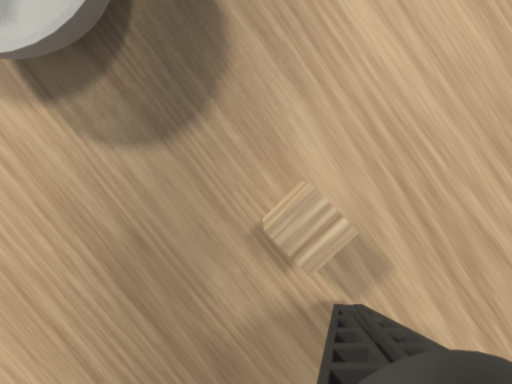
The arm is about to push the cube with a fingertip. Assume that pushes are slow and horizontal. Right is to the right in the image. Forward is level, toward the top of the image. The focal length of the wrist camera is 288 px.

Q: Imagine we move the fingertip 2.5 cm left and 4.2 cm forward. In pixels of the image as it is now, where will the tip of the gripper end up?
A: (294, 228)

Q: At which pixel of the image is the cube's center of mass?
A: (305, 224)

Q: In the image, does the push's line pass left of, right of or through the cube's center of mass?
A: Left of it

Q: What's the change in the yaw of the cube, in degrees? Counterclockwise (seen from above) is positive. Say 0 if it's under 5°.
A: -46

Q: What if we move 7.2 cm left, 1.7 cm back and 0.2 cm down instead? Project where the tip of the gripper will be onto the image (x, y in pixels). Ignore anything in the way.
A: (194, 349)

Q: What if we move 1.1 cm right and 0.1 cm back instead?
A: (371, 319)
